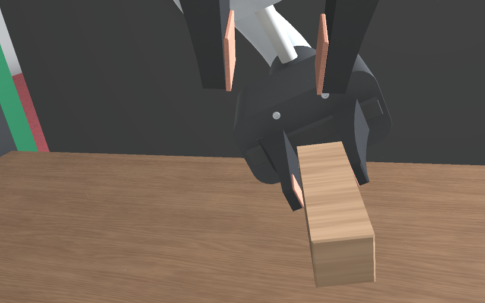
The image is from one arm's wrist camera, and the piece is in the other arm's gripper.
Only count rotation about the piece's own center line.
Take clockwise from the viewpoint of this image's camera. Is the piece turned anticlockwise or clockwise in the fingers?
clockwise
